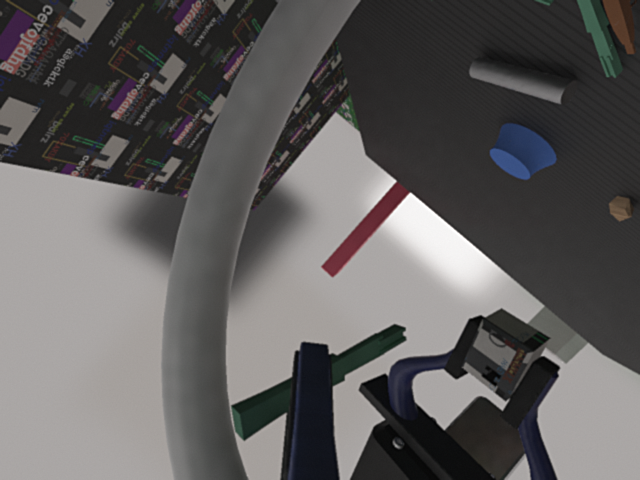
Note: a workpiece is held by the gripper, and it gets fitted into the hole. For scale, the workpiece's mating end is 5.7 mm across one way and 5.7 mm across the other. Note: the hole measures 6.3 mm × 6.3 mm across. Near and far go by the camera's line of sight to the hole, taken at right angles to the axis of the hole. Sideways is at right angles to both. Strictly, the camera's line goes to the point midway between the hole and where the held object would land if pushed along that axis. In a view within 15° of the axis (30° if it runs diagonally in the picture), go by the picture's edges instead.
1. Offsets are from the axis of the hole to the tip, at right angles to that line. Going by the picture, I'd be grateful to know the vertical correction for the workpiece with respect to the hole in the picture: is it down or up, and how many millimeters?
Down, 30.9 mm

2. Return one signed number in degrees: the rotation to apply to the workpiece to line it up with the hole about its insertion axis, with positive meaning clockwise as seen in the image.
22

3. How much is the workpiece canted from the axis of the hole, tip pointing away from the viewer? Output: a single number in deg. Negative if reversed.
0

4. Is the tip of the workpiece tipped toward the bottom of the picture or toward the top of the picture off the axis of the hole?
up

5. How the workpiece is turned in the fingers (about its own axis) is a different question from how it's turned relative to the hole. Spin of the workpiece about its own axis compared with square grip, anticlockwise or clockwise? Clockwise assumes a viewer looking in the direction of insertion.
anticlockwise

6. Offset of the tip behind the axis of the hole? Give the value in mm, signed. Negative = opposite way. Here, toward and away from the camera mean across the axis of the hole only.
8.5

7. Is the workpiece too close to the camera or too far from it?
Too far

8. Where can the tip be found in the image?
[400, 331]

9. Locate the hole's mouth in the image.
[491, 375]

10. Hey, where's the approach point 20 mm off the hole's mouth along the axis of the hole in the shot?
[462, 397]

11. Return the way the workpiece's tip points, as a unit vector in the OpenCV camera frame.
[0.77, -0.19, 0.61]

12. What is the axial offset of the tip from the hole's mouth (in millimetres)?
20.2 mm

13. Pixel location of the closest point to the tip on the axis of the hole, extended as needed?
[462, 397]

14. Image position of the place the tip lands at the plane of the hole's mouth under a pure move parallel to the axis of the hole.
[430, 317]
